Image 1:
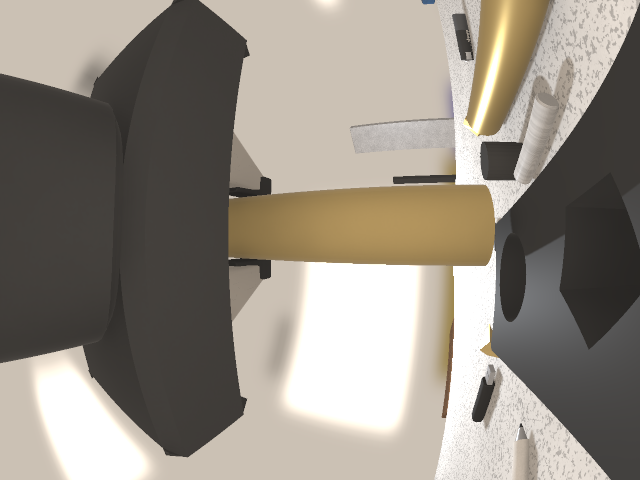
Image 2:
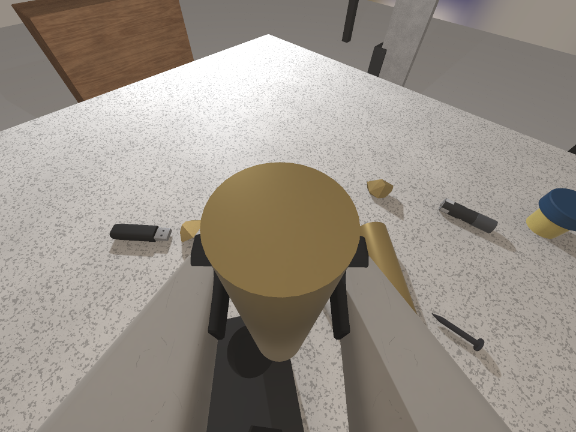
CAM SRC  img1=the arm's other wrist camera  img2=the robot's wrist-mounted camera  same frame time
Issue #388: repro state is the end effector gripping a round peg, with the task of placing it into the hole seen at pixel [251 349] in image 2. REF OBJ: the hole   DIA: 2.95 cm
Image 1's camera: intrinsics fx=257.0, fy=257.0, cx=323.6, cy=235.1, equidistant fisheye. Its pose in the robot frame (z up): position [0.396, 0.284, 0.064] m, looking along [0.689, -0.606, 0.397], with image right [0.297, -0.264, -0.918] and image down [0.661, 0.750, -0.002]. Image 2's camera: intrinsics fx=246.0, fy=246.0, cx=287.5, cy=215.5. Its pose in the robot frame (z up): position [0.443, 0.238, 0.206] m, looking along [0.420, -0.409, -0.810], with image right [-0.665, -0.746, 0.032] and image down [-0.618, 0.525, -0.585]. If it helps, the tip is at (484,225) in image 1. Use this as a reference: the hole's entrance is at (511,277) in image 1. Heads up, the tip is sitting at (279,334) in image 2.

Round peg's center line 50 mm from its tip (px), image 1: (350,226)
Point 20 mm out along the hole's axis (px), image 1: (455,277)
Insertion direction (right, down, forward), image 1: [0.92, 0.00, -0.40]
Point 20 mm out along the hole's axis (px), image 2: (247,344)
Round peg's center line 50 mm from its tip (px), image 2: (279,315)
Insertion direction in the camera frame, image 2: [-0.03, 0.59, 0.81]
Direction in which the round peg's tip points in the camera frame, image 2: [-0.03, 0.56, 0.83]
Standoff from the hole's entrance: 8.7 mm
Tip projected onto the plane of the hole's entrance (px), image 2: (279,337)
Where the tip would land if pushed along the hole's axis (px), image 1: (506,225)
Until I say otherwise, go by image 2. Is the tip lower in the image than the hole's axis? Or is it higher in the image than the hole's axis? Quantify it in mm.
Higher, 7.1 mm
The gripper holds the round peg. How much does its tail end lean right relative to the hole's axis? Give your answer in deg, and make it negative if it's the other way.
0
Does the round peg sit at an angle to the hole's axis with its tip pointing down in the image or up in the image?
Up
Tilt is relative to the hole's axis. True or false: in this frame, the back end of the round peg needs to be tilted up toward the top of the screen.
True
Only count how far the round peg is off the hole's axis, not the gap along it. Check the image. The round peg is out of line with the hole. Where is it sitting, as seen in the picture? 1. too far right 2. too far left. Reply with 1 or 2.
1
